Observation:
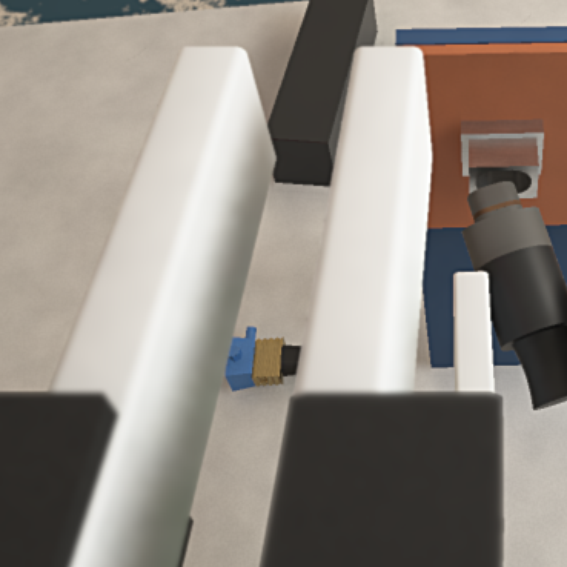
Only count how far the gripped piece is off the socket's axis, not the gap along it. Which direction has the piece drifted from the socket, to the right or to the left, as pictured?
It has drifted to the left.

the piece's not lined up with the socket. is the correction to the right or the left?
to the right

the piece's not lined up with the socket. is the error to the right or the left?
to the left

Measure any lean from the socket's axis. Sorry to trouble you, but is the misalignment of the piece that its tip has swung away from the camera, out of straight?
No

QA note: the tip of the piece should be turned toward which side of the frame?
Right

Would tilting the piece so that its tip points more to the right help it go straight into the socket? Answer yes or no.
yes

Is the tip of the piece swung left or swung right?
It's swung left.
